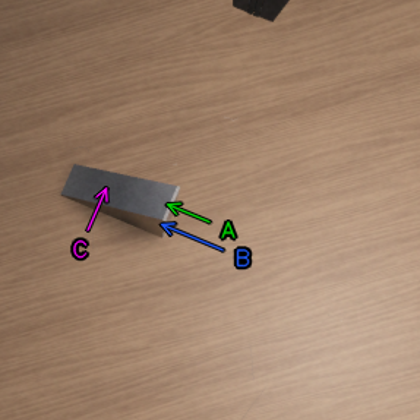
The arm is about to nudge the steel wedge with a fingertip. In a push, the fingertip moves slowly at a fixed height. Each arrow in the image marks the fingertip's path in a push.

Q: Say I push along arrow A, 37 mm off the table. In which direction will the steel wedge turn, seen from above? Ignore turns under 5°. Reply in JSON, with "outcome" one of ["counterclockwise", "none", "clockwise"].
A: {"outcome": "none"}
